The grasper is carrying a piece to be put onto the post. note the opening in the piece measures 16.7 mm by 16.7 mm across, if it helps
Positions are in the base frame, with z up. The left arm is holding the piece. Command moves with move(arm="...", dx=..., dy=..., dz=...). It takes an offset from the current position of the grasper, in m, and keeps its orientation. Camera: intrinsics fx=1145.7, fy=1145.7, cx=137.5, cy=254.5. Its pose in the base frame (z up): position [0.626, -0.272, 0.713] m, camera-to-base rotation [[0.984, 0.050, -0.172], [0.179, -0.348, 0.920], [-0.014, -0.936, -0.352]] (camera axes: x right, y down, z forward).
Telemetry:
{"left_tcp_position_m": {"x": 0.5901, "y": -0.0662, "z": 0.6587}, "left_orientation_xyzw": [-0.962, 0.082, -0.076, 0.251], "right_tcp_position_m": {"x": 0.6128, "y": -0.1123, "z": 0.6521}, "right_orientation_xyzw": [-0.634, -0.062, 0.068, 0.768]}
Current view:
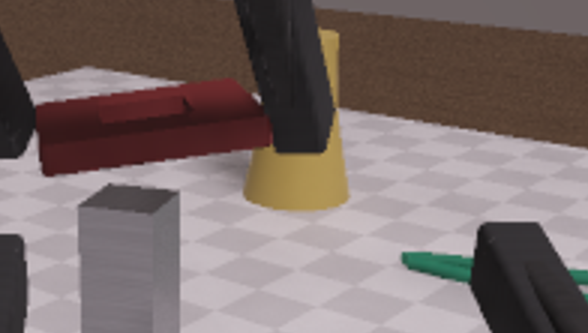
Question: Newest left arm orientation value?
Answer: [-0.962, 0.082, -0.076, 0.251]

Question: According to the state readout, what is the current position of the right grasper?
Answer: {"x": 0.6128, "y": -0.1123, "z": 0.6521}

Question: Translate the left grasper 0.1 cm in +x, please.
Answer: move(arm="left", dx=0.0010, dy=0.0000, dz=0.0000)
